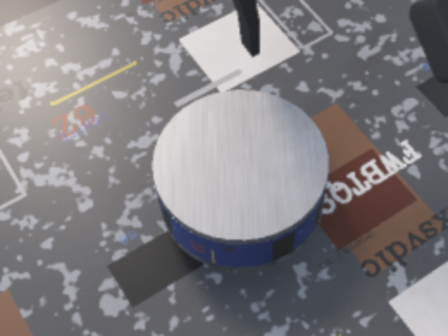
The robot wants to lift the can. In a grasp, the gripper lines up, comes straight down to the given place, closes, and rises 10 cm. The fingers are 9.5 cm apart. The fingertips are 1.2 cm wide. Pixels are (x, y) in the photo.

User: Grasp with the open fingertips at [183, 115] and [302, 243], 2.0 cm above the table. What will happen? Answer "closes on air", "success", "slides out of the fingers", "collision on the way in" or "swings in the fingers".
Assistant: success
